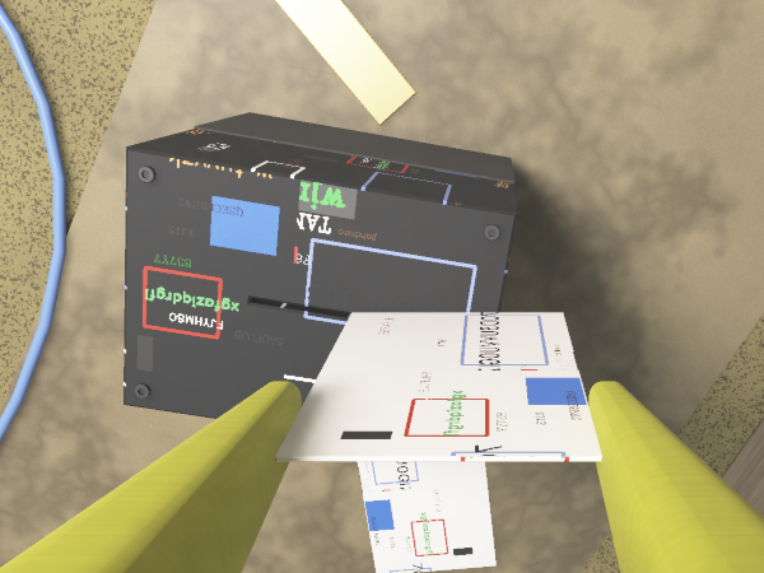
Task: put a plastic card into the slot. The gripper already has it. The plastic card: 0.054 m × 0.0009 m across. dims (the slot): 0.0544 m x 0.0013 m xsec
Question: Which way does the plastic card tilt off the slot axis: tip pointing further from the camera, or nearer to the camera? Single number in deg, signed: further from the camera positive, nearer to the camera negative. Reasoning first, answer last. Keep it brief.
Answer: If it were straight, the plastic card would be seen about 16° from end-on
It's seen about 16° from end-on
Its back end leans 16 - 16 = 0°
Final answer: 0

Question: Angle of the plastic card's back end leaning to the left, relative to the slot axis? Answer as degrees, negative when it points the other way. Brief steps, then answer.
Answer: Tip at (457, 314)
50 mm back along its center line: (448, 382)
If it were straight, that would be at (448, 382)
The difference has a component of 0.5 px to the right
At about 4.92 px/mm, that's 0.5 / 4.92 = 0.1 mm
Its back end leans asin(0.1 / 50) = 0° that way
Final answer: 0

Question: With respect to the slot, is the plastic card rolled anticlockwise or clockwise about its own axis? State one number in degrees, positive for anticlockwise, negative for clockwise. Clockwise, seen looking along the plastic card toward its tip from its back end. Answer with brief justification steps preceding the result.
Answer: Across its tip, its midline runs from (357, 314) to (557, 314)
Matched to the slot, that would run from (357, 297) to (555, 329)
So it's rolled about 10° anticlockwise
Final answer: 10

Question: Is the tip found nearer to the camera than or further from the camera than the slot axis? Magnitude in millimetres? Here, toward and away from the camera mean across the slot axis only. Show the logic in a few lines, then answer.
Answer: Tip at (457, 314), slot at (356, 317)
Gap along the axis ≈ 1.3 mm
Pushed straight in, it lands at (457, 312)
Its miss has a component of 37.3 px nearer to the camera
Scale that way ≈ 3.71 px/mm
Offset = 37.3 / 3.71 = 10.1 mm
Final answer: nearer, 10.1 mm

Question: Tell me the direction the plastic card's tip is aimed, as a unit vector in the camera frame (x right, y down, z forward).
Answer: [0.00, -0.38, 0.93]

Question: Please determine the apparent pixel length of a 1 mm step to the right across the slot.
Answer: 3.9

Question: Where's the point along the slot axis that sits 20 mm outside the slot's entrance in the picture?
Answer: (343, 341)
